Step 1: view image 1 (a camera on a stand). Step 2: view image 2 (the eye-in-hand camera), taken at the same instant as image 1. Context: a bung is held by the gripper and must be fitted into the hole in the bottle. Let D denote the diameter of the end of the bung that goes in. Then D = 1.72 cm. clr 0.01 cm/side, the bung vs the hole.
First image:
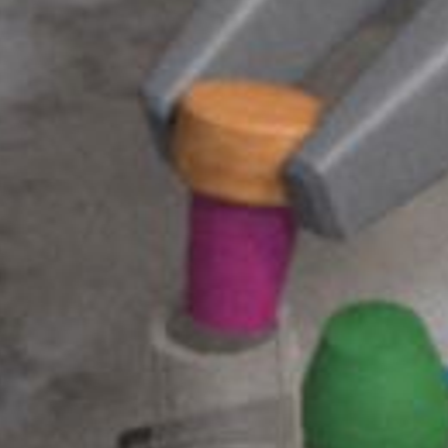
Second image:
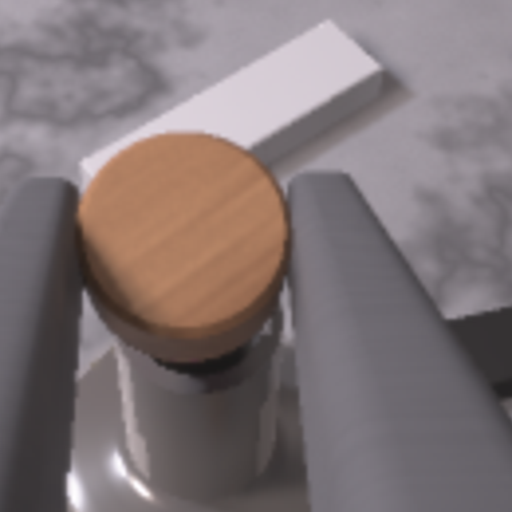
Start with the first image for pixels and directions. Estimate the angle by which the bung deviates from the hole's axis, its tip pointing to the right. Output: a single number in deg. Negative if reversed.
-10.6

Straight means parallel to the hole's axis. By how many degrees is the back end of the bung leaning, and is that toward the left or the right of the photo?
10.6°, toward the right.

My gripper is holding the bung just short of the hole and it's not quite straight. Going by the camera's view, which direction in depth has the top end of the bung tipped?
Away from the camera

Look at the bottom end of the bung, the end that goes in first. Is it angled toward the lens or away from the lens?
toward

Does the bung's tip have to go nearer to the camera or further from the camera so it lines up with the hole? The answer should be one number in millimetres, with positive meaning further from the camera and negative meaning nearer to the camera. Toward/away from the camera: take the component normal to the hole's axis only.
1.1

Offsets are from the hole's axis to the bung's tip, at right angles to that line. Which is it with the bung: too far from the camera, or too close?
Too close to the camera, 1.1 mm.

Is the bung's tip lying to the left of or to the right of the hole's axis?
right

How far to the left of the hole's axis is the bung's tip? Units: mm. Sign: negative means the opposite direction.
-1.3
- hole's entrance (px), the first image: x=221, y=323
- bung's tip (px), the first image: x=229, y=315
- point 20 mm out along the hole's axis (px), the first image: x=215, y=208
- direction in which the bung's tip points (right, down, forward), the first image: [-0.13, 0.98, 0.13]
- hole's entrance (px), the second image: x=198, y=317
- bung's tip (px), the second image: x=185, y=311
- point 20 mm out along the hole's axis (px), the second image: x=196, y=233
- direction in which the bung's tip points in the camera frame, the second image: [0.00, 0.39, 0.92]
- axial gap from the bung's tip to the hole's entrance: 2.0 mm
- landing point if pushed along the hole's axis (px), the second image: x=185, y=319
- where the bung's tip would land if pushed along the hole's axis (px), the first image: x=230, y=327

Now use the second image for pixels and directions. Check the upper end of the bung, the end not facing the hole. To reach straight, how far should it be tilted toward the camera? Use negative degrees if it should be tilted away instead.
-15.5°

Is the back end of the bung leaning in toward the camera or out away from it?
toward
